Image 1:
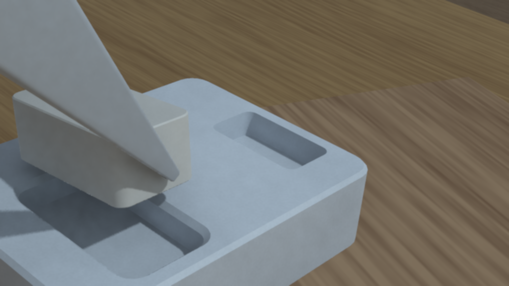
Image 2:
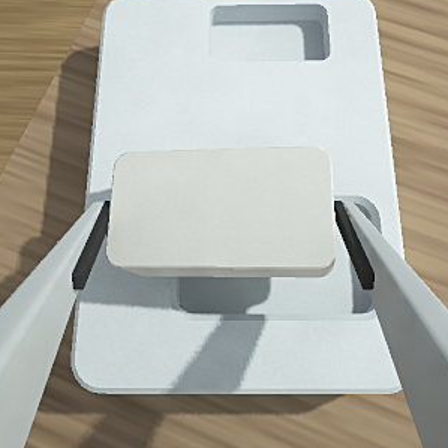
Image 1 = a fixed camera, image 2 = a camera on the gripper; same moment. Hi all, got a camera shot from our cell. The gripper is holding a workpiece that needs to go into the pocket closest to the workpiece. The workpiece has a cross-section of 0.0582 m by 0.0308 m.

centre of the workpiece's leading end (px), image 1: (104, 167)
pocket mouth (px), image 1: (109, 212)
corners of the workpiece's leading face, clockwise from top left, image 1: (17, 157), (89, 131), (195, 177), (121, 210)
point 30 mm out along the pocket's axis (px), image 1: (109, 130)
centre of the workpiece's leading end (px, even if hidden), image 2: (231, 222)
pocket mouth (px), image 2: (276, 255)
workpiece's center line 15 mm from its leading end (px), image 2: (222, 212)
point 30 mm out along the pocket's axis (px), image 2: (285, 239)
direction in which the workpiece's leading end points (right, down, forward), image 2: [0.17, 0.35, 0.92]
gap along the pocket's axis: 7 mm
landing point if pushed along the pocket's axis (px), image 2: (231, 227)
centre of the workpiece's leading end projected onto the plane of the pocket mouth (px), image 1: (104, 185)
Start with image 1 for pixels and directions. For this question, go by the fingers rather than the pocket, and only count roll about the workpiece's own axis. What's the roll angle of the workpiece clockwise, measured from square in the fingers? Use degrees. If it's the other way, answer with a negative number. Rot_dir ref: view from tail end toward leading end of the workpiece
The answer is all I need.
1
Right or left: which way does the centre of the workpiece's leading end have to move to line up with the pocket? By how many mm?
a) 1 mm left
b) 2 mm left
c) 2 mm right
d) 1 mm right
c
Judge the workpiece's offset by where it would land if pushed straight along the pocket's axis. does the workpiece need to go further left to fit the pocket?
no
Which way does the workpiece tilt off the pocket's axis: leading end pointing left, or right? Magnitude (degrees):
5° right
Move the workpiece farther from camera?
No
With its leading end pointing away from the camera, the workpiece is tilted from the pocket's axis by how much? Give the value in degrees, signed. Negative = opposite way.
-7
